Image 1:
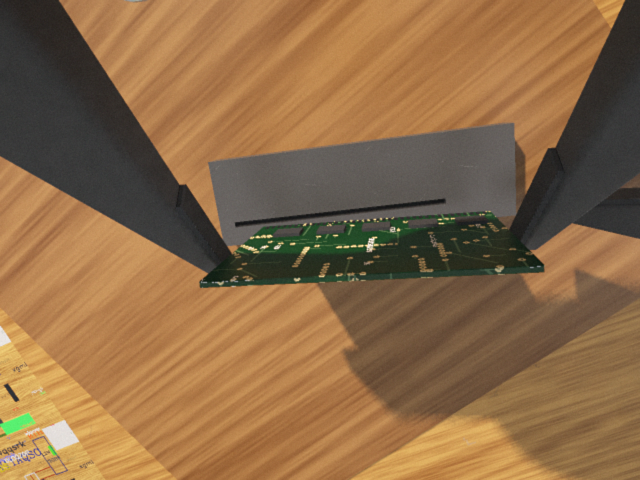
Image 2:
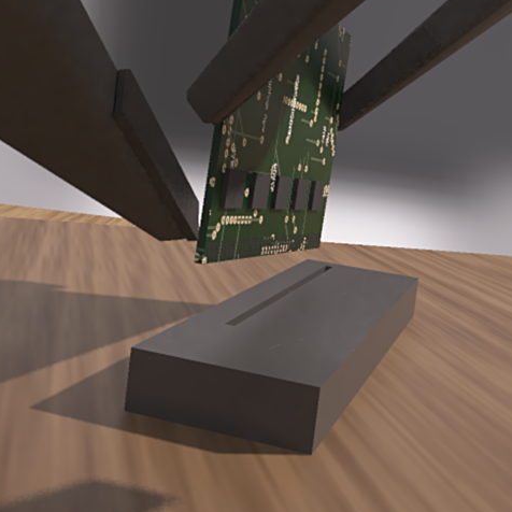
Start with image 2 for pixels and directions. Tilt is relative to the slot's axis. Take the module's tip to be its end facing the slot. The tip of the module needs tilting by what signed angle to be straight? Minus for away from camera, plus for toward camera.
-4°

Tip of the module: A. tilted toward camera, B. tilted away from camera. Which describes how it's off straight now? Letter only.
A

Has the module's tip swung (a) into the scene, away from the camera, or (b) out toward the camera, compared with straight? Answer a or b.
b

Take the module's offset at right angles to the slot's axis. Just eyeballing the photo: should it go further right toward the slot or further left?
It should go further right.

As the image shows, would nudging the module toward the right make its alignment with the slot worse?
No

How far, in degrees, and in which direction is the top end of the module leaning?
2° to the right

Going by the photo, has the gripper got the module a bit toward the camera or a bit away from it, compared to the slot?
A bit toward the camera, 10.7 mm.

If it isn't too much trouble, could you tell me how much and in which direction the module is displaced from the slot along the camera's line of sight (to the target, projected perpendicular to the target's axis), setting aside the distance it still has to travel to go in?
10.7 mm toward the camera

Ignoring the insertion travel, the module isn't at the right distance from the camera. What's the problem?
It's too close to the camera.
